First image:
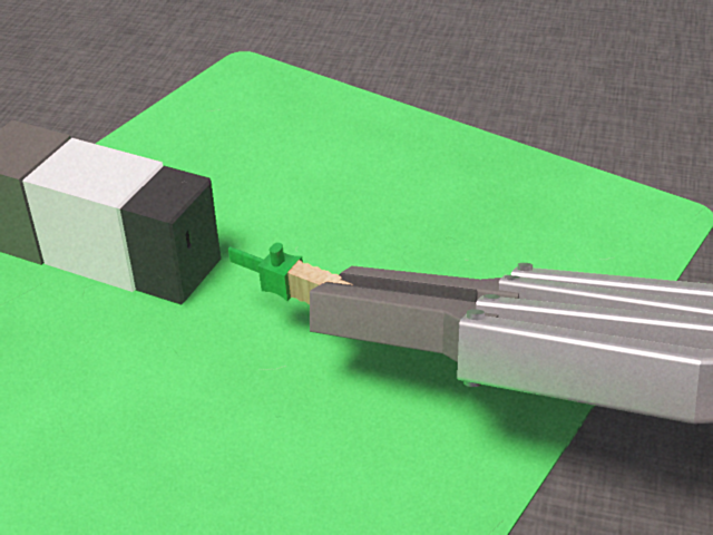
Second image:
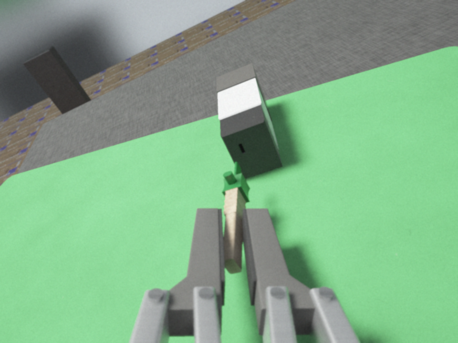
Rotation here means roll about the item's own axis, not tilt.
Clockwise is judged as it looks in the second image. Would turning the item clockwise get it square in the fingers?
yes
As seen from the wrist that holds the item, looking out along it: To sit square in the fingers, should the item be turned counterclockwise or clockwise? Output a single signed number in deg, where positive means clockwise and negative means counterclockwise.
27
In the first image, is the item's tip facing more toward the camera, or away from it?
away
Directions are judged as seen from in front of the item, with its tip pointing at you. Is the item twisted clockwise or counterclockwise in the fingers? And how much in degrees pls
27° clockwise
